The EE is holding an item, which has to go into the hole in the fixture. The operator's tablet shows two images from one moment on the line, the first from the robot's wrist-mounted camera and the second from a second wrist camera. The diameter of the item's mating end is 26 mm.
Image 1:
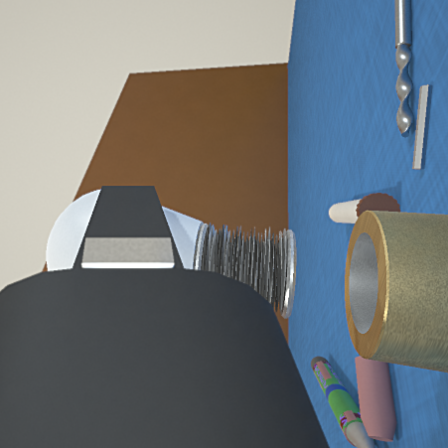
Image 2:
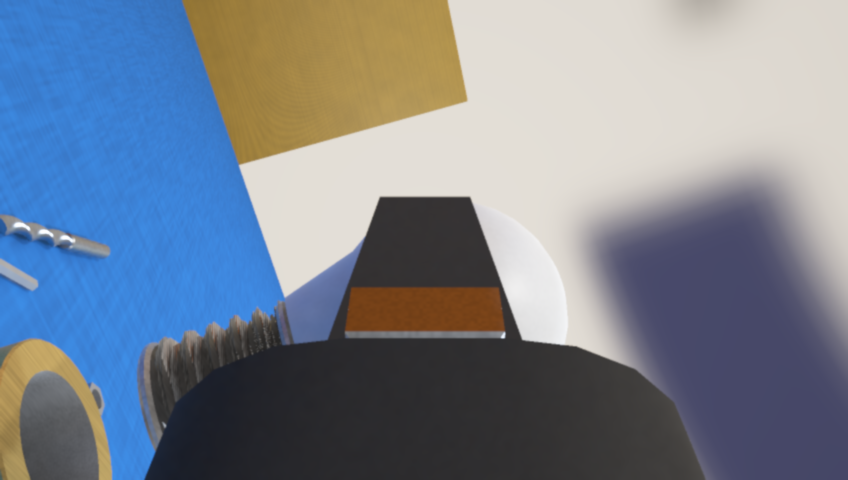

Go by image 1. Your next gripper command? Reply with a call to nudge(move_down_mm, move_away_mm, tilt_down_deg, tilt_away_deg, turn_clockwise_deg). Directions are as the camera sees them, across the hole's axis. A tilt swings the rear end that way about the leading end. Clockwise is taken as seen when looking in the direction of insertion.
nudge(0.1, 0.2, 0, 0, 0)
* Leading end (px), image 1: [291, 273]
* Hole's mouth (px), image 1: [361, 282]
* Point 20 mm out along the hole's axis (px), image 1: [281, 273]
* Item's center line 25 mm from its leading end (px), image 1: [202, 264]
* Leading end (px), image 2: [164, 411]
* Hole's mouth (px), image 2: [63, 444]
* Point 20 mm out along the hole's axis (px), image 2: [178, 406]
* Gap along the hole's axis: 17.4 mm
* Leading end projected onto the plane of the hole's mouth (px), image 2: [63, 445]
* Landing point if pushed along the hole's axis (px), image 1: [362, 281]

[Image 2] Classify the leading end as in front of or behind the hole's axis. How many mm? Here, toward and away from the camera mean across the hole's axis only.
0.1 mm behind
